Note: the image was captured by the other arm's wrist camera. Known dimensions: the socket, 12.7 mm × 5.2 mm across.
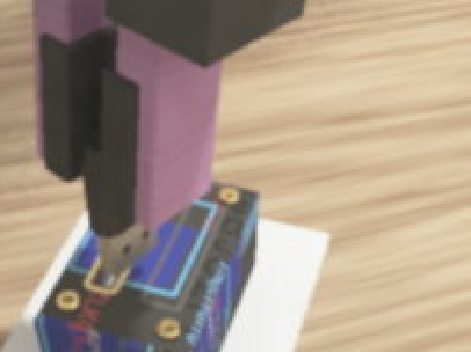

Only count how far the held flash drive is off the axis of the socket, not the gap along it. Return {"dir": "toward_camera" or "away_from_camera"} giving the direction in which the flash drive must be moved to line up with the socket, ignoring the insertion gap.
{"dir": "away_from_camera"}

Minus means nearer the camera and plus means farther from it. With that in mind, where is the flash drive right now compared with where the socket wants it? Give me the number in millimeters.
-4.4 mm

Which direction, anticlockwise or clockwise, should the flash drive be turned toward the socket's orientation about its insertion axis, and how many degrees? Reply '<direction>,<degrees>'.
anticlockwise,22

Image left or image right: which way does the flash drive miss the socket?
Image right
